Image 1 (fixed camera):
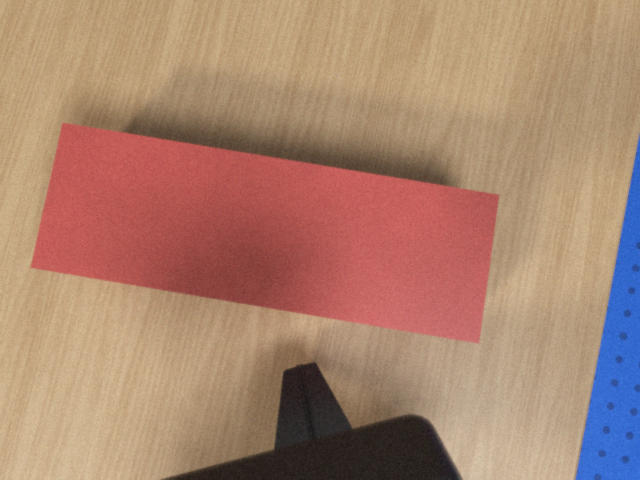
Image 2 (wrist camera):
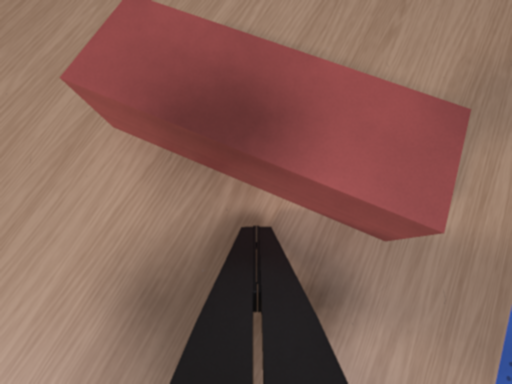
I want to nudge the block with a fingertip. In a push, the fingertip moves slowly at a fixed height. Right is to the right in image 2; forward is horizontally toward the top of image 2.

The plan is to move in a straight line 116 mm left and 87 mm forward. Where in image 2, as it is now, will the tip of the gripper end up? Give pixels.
(62, 88)

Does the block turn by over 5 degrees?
No.

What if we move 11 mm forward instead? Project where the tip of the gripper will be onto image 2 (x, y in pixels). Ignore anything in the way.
(256, 212)
